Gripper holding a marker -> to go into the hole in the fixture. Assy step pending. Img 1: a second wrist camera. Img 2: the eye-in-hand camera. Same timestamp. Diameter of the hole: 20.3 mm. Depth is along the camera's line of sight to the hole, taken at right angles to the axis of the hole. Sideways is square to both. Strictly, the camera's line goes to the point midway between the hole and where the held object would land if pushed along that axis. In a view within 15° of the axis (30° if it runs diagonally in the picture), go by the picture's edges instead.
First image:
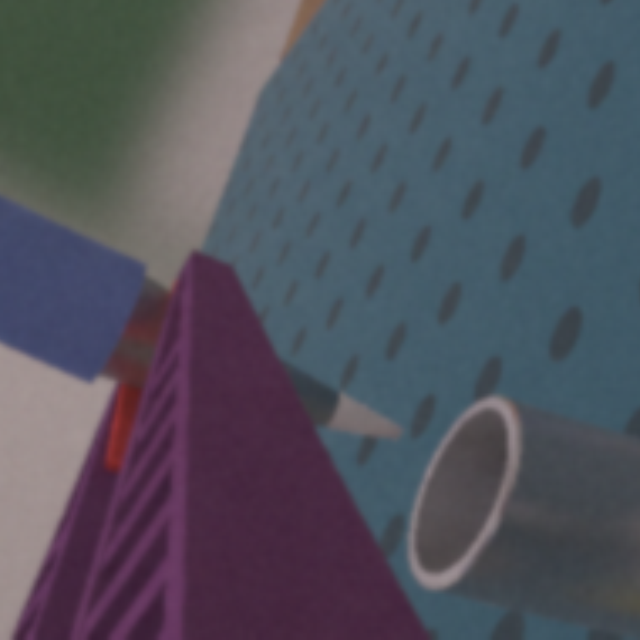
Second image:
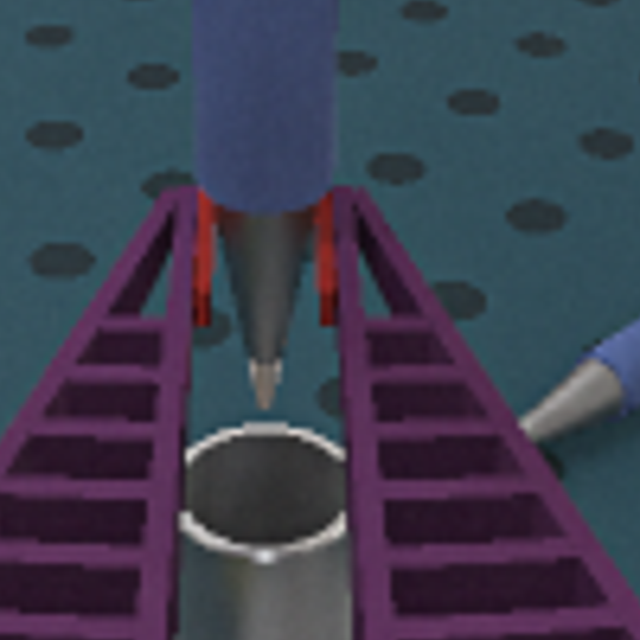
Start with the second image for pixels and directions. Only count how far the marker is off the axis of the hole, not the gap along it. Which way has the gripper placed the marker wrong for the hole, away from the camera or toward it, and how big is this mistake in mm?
Away from the camera, 7.6 mm.
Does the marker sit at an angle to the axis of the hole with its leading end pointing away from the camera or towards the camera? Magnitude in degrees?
0°
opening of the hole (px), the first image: (460, 490)
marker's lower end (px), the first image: (399, 433)
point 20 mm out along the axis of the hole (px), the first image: (292, 434)
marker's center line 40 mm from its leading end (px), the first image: (67, 301)
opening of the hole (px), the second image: (265, 487)
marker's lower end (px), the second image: (265, 405)
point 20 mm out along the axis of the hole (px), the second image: (265, 364)
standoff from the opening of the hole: 6.8 mm
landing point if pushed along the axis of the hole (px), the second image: (265, 445)
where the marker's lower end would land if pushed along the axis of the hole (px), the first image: (452, 451)
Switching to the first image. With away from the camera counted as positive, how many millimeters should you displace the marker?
-6.4 mm
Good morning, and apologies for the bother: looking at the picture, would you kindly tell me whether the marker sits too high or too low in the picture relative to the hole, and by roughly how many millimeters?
Too high, by 4.1 mm
